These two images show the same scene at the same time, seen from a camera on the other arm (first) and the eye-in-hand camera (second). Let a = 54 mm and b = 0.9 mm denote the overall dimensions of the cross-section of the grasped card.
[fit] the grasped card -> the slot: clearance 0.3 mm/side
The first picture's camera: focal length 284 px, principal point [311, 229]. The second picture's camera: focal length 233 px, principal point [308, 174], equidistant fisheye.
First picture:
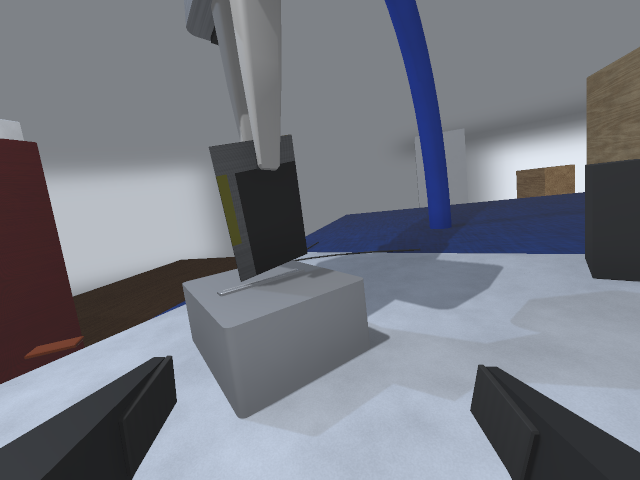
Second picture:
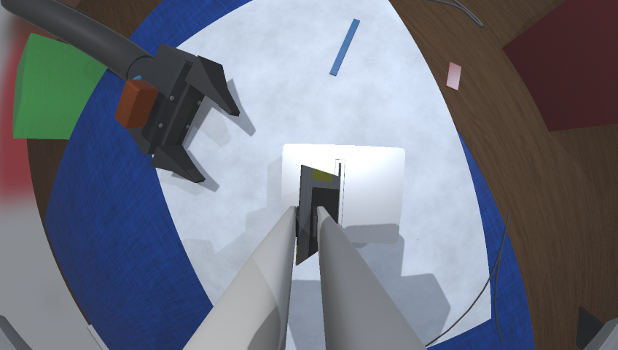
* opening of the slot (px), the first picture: [263, 279]
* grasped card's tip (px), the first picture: [276, 266]
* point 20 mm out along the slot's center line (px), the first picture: [259, 250]
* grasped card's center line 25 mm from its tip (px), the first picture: [270, 234]
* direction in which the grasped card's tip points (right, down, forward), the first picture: [0.12, 0.93, 0.36]
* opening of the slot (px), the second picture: [338, 194]
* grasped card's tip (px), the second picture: [337, 207]
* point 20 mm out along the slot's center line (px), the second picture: [337, 197]
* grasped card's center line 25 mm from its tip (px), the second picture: [330, 209]
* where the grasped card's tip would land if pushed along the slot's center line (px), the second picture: [338, 206]
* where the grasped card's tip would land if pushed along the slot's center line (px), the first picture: [277, 275]

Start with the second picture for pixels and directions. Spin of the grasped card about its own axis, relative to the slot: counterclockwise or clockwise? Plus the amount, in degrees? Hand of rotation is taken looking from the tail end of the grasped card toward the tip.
0.8° counterclockwise

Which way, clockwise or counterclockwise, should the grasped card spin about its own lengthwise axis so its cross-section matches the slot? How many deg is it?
0.8° clockwise

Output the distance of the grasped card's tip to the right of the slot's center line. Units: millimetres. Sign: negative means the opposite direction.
-0.3

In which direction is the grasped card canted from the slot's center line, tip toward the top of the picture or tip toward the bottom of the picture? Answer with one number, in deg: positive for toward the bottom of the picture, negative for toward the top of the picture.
8.1

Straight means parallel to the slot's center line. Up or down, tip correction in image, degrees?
Up 8.1°

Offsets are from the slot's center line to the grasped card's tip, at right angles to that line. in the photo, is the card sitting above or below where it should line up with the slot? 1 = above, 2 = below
2

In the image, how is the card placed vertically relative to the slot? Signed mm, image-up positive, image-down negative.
-11.0 mm

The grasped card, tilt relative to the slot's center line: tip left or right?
right

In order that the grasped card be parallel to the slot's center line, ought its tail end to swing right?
yes

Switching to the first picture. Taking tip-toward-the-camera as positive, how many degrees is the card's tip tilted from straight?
-13.7 degrees

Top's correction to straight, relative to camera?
13.7° away from the camera.
